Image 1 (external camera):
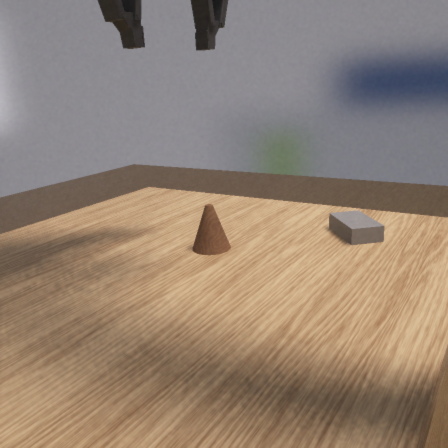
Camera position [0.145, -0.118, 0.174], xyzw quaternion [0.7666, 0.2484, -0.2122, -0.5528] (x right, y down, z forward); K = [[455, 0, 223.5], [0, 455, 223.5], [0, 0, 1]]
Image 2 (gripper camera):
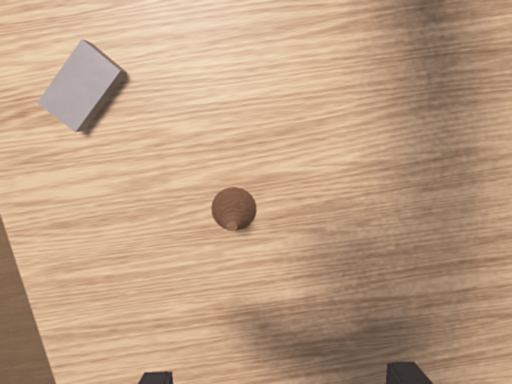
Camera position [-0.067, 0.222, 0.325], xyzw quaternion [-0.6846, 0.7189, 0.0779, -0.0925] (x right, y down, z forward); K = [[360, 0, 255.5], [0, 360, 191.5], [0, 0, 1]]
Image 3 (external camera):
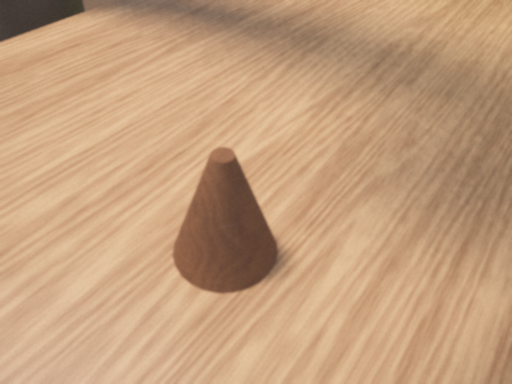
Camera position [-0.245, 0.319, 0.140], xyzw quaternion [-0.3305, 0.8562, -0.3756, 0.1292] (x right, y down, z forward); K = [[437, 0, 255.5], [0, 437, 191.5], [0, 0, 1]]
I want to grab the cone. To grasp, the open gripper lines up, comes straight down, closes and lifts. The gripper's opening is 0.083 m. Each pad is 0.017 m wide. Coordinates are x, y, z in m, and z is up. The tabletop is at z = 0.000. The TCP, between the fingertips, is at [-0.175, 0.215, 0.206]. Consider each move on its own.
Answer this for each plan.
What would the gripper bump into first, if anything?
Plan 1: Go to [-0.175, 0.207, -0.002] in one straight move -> The cone
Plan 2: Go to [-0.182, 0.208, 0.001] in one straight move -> The cone
